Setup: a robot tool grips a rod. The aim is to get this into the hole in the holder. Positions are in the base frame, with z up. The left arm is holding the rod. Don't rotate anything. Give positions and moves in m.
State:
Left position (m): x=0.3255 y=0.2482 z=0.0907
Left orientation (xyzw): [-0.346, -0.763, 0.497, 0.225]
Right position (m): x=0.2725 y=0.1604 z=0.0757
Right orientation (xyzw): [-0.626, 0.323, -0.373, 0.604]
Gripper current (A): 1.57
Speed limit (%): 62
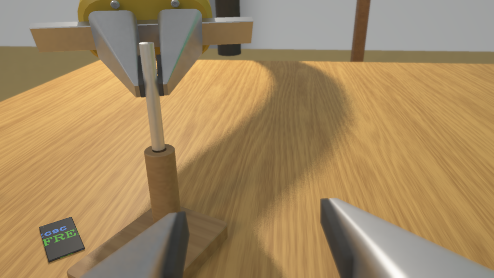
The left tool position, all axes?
x=0.3255 y=0.2482 z=0.0907
